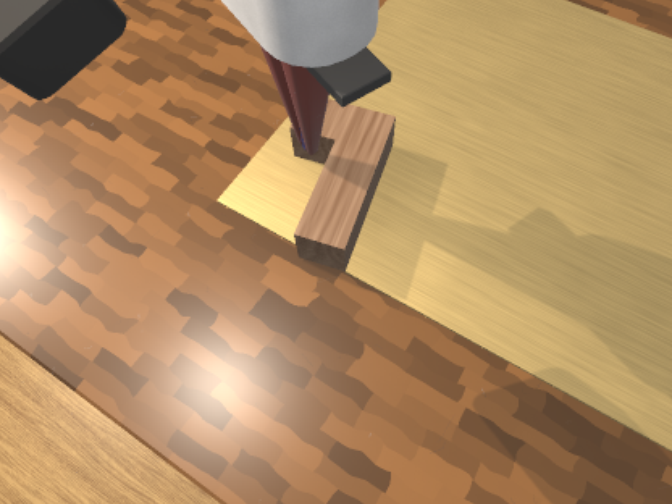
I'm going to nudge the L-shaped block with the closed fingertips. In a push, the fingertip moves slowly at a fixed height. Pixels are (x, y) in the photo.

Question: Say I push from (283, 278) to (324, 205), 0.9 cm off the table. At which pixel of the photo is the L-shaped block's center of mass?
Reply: (341, 171)

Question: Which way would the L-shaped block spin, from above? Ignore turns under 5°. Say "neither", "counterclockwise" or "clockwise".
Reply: neither
